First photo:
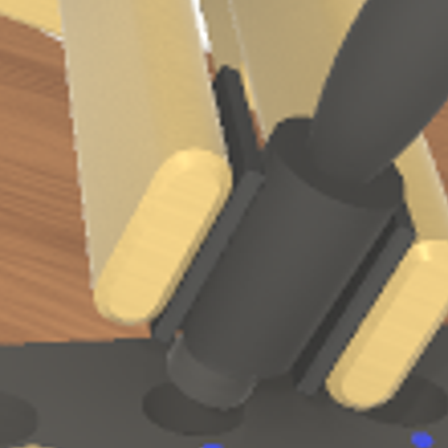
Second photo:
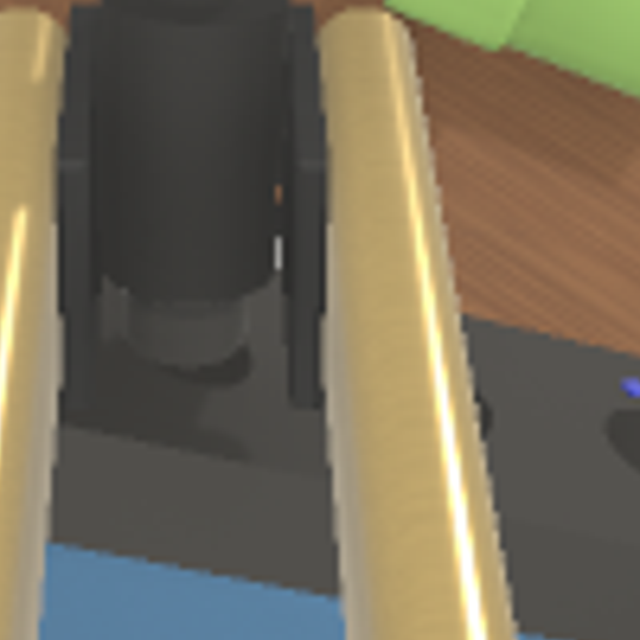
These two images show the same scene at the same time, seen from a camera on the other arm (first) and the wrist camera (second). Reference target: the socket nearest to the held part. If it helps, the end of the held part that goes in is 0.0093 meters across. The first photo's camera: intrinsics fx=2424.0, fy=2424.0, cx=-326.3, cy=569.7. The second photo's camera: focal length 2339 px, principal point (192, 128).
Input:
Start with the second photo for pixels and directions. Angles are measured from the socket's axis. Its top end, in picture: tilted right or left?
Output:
left
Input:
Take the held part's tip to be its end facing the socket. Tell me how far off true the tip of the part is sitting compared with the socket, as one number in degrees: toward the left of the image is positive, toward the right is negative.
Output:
-19.7°
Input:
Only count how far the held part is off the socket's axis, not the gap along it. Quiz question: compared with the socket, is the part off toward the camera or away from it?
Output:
Toward it
